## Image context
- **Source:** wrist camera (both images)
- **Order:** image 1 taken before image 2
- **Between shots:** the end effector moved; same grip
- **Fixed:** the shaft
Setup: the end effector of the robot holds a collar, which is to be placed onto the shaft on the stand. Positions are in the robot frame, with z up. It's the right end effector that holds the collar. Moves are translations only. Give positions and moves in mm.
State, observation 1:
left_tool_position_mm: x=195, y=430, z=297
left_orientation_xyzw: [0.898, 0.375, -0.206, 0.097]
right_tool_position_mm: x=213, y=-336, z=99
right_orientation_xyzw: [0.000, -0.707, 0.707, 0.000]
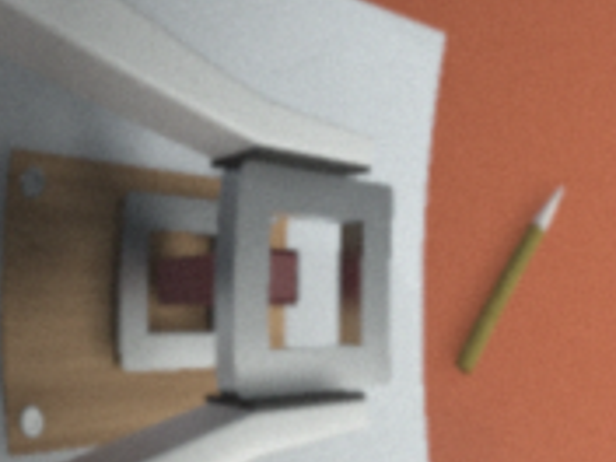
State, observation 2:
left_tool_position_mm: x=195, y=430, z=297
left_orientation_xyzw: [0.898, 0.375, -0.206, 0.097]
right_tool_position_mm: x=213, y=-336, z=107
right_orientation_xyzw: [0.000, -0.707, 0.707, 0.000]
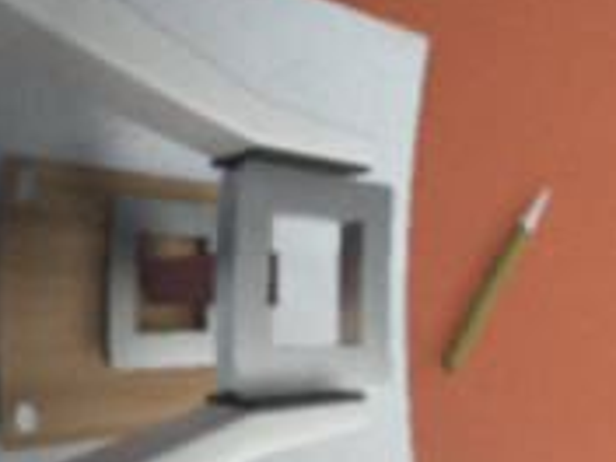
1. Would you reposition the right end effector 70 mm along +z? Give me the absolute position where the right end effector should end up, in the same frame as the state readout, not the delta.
x=213, y=-336, z=177
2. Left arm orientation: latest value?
[0.898, 0.375, -0.206, 0.097]
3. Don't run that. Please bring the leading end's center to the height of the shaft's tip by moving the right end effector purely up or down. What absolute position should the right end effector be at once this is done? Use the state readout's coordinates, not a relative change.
x=213, y=-336, z=95
